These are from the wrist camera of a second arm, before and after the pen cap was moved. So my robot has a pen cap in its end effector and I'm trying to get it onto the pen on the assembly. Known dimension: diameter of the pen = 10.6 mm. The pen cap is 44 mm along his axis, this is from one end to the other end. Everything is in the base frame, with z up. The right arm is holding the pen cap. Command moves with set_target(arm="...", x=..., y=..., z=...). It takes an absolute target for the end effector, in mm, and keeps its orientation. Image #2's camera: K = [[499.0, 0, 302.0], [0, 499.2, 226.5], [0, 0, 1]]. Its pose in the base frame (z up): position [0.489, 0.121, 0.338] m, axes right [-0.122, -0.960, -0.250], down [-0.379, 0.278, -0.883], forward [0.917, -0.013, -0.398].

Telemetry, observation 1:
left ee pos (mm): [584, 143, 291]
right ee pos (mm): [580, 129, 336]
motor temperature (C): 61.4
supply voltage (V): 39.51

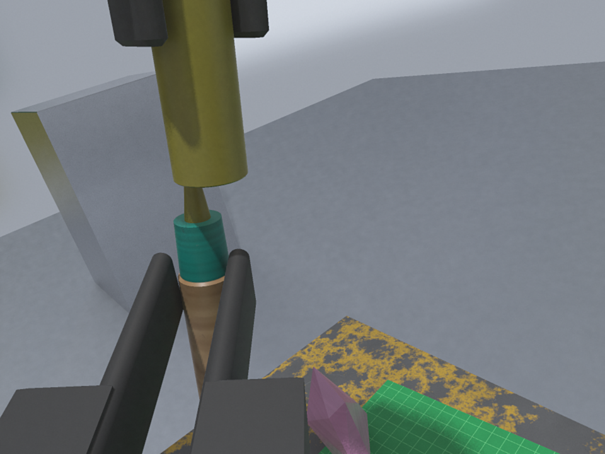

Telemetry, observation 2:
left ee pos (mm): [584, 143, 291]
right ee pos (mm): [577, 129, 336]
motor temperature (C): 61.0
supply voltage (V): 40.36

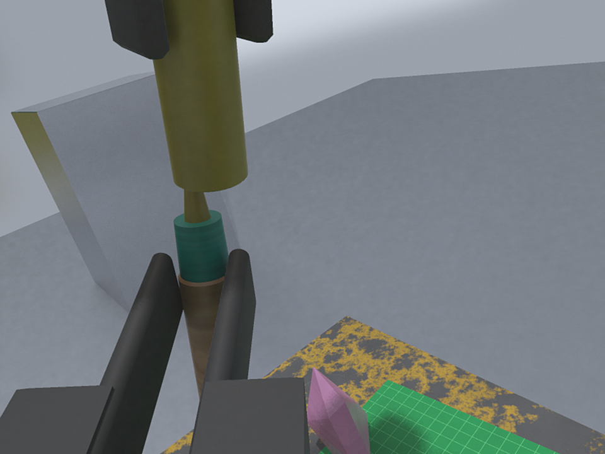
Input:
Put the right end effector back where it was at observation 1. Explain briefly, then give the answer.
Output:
Now at [577, 129, 336]
Move by [3, 0, 0]
x: 577 + 3 = 580
y: 129 + 0 = 129
z: 336 + 0 = 336
Answer: set_target(arm="right", x=580, y=129, z=336)
